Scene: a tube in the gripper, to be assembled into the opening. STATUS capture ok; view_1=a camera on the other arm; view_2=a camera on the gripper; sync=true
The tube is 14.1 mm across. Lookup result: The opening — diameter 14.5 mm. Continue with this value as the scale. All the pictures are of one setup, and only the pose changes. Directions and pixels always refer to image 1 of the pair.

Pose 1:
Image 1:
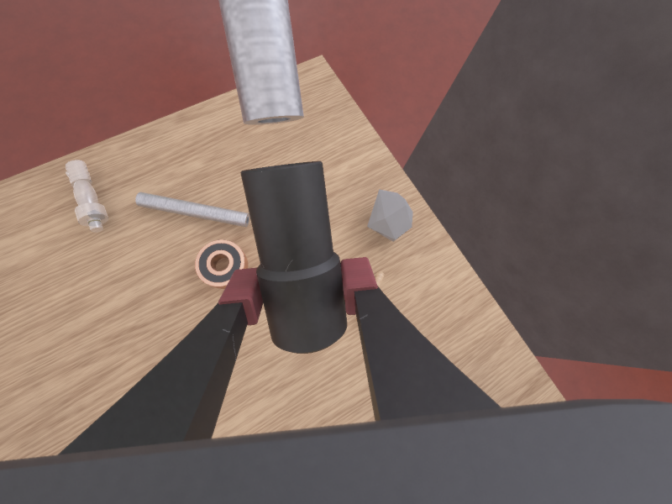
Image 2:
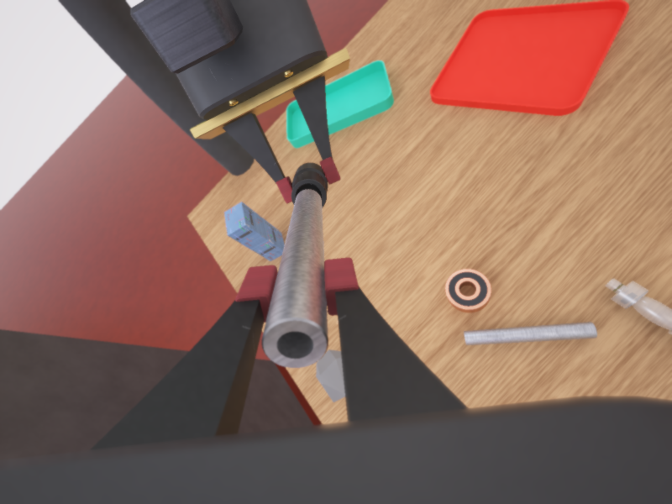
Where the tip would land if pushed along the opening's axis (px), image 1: (281, 165)
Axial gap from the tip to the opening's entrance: 10.3 mm

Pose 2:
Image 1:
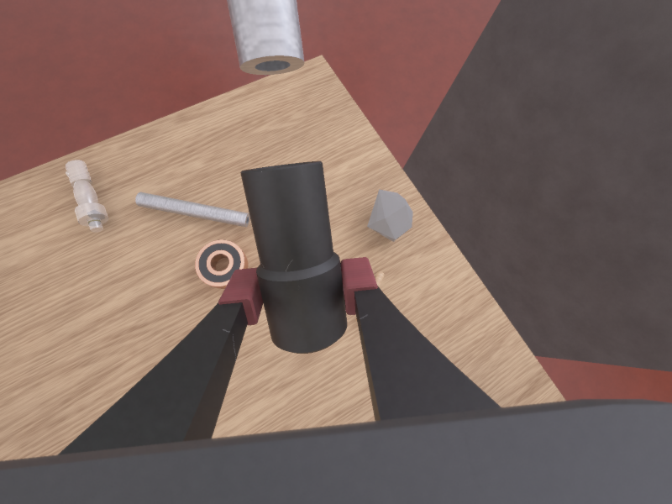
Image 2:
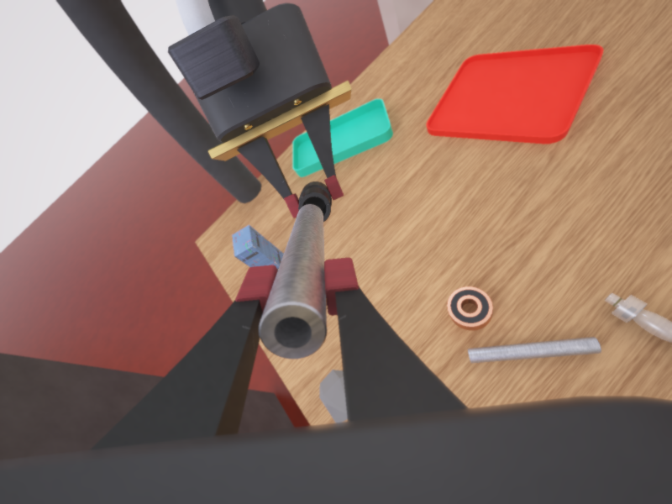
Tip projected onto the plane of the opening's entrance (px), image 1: (288, 165)
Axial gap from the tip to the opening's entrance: 21.0 mm

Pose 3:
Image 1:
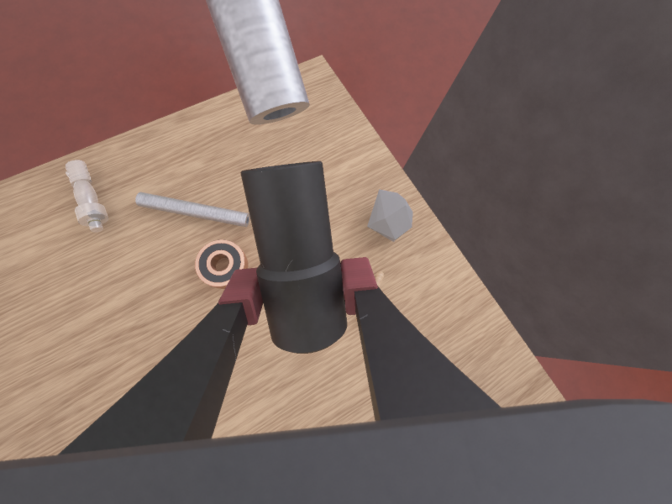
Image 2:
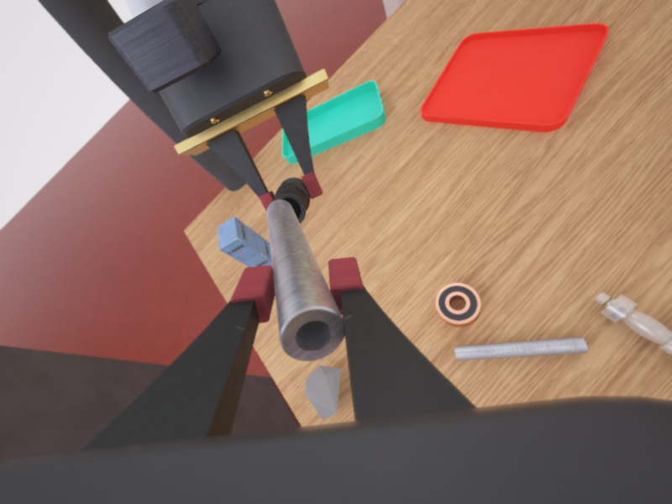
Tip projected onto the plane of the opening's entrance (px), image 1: (288, 165)
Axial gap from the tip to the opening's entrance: 11.1 mm
